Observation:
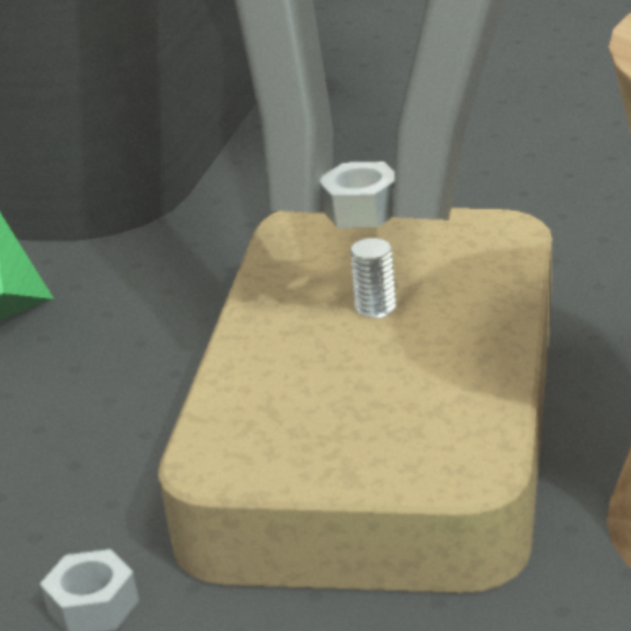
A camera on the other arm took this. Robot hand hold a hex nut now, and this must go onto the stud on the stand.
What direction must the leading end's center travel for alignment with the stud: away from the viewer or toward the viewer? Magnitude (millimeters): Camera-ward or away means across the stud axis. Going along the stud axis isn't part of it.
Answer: 6.3 mm away
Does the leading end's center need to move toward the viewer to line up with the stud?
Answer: No
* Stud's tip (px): (370, 248)
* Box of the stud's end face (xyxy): [350, 238, 391, 258]
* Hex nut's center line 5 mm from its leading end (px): (359, 187)
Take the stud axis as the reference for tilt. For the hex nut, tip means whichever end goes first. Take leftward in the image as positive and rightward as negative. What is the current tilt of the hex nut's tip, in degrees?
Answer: -3°
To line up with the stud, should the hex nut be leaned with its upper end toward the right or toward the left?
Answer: Its upper end should be leaned toward the right.
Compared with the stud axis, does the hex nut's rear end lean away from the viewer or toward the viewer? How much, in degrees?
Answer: 2 deg away
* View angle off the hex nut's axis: 64 deg
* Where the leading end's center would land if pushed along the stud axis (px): (367, 265)
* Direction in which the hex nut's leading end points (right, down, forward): [0.05, 0.81, 0.58]
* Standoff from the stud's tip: 11.0 mm
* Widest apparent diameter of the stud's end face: 41 px
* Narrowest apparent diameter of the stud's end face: 20 px
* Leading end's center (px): (363, 212)
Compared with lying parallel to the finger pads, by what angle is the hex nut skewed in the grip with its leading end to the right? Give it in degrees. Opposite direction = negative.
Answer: 3
